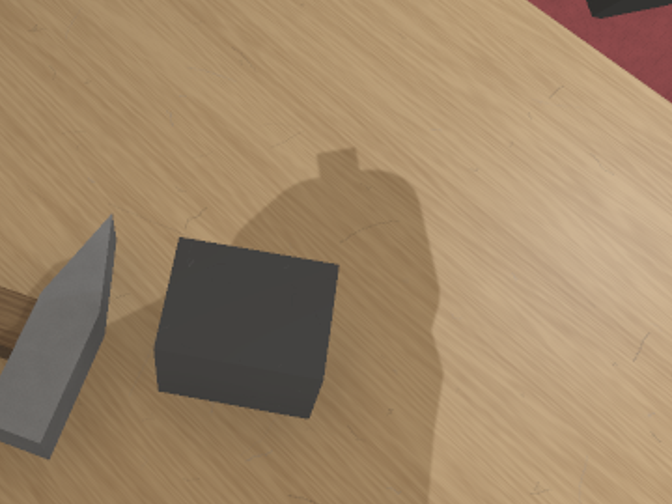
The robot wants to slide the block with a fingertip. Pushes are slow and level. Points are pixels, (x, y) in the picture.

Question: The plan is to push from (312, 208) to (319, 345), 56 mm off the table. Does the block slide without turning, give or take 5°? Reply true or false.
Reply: false
